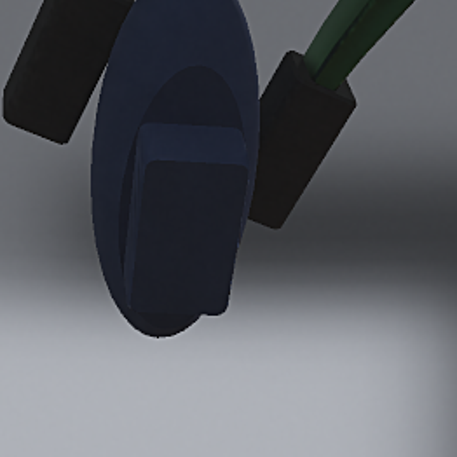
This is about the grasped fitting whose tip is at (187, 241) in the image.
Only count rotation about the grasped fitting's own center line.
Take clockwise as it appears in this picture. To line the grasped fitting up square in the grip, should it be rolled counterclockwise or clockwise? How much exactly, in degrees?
Clockwise, 20°
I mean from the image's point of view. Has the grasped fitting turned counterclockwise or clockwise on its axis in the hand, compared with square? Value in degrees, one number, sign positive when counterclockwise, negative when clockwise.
20
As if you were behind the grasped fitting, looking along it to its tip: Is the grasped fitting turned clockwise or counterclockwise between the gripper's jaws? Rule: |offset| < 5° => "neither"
Clockwise
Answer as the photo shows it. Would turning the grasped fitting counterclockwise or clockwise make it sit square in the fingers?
Clockwise
